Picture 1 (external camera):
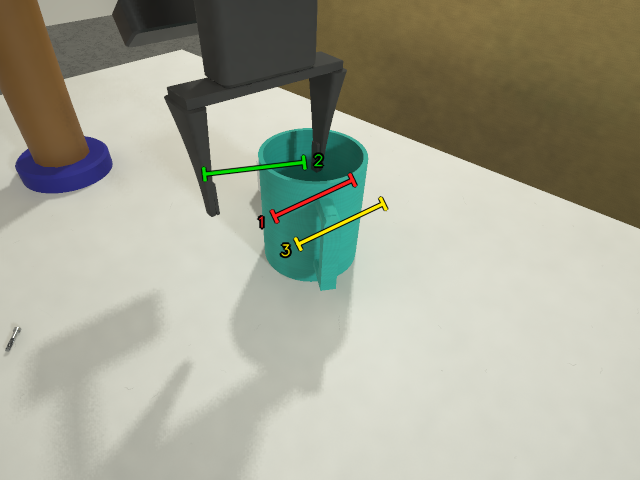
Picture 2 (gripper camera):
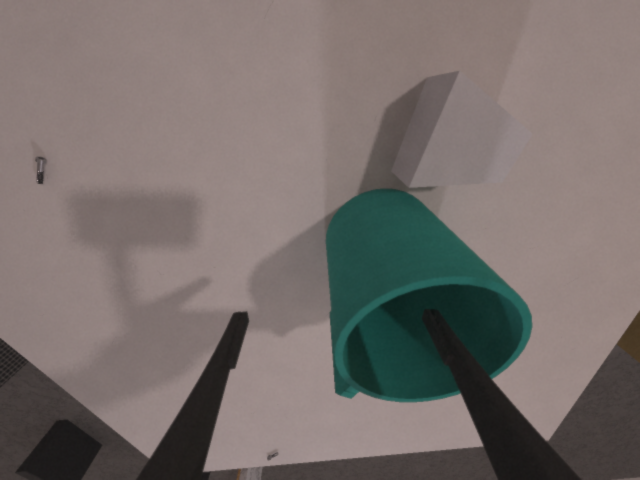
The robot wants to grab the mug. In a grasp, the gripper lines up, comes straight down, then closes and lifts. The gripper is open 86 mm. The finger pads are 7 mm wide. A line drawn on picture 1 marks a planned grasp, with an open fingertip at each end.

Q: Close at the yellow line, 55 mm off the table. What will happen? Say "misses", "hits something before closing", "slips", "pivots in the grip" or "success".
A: success
